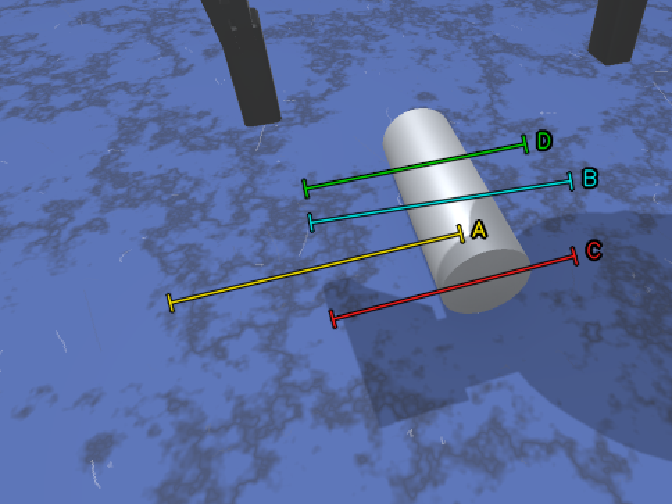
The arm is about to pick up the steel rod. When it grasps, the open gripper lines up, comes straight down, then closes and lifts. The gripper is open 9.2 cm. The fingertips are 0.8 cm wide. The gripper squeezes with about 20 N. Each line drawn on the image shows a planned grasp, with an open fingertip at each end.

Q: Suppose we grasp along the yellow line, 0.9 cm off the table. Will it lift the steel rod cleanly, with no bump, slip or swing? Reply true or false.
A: false
